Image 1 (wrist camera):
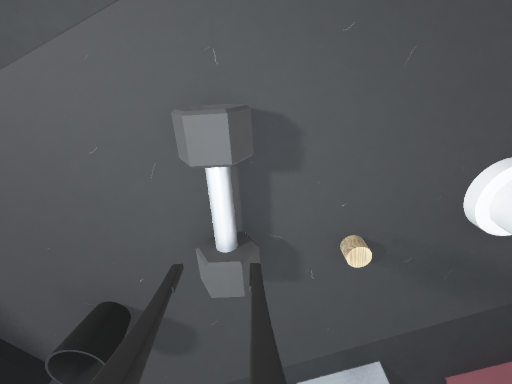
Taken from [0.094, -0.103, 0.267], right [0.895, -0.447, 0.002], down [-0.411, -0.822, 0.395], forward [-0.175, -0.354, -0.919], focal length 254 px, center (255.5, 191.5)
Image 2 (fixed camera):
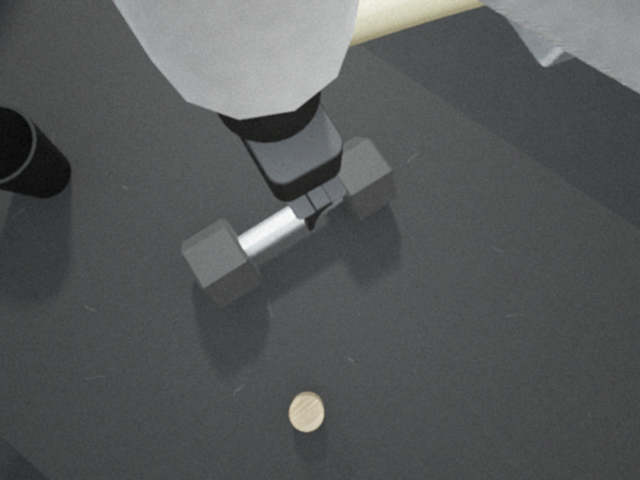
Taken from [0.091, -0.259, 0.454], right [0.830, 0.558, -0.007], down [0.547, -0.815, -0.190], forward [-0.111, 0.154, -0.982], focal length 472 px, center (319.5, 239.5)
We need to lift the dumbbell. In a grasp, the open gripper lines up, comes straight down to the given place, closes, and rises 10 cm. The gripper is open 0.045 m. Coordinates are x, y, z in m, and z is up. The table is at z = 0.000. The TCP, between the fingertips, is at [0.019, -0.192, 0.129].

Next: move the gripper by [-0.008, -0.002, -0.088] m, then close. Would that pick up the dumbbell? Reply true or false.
false
